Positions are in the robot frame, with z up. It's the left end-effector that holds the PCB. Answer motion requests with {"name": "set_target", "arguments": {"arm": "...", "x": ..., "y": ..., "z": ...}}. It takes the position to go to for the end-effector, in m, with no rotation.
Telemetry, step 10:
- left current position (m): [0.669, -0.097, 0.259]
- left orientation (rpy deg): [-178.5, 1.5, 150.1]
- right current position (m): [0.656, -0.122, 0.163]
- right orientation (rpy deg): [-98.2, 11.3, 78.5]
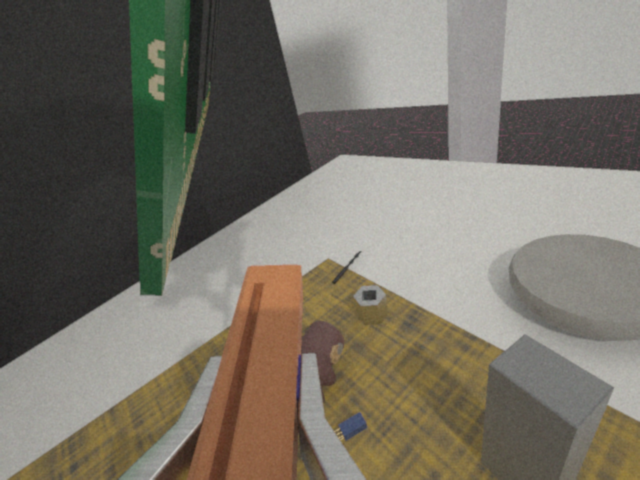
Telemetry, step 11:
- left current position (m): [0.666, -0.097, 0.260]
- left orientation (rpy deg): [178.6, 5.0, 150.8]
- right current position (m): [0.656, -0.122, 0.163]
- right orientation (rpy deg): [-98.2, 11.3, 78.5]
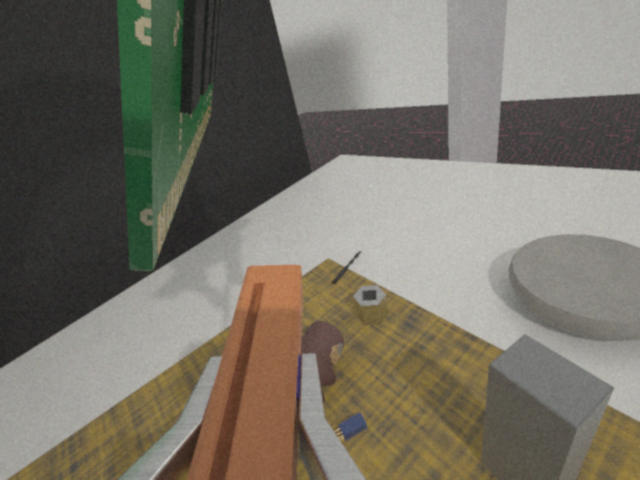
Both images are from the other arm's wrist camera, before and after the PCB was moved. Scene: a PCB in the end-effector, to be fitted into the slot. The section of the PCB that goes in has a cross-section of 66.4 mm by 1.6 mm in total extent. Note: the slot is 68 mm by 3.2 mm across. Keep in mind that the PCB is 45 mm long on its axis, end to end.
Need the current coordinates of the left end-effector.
[0.666, -0.097, 0.260]
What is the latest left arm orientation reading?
[178.6, 5.0, 150.8]
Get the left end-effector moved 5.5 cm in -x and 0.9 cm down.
{"name": "set_target", "arguments": {"arm": "left", "x": 0.611, "y": -0.097, "z": 0.251}}
